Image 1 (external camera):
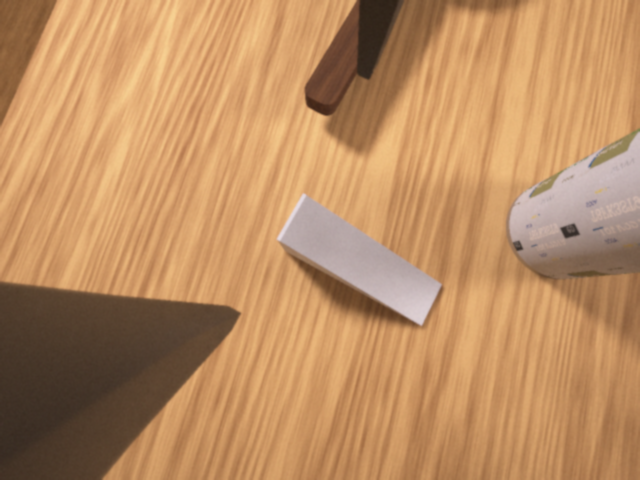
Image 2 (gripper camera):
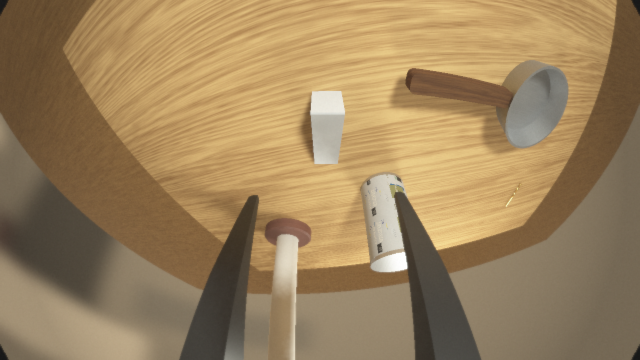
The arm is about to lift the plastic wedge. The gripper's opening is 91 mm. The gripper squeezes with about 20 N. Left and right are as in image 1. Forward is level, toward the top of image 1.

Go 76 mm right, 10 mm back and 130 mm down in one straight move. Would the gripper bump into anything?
Yes.
